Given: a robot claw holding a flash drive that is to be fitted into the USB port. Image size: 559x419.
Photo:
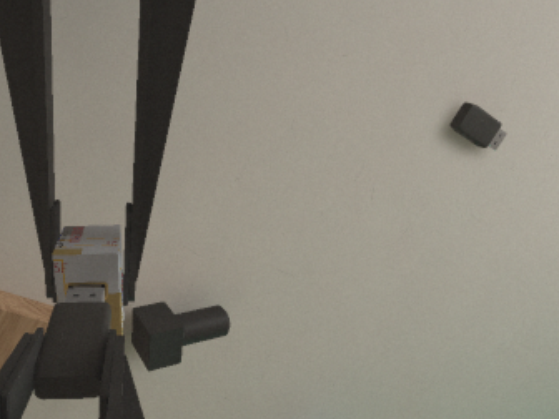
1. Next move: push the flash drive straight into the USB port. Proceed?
Yes. It's lined up and straight, so slide it straight in.

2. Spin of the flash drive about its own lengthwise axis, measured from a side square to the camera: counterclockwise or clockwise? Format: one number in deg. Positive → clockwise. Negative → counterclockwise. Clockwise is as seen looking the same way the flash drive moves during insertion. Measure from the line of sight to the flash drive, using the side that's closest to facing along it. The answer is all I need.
-14
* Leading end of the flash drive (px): x=86, y=293
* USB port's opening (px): x=87, y=290
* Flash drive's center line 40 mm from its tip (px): x=71, y=367
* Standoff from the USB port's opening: 2 mm
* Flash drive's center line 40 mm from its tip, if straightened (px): x=71, y=367
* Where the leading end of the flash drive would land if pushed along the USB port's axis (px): x=86, y=291
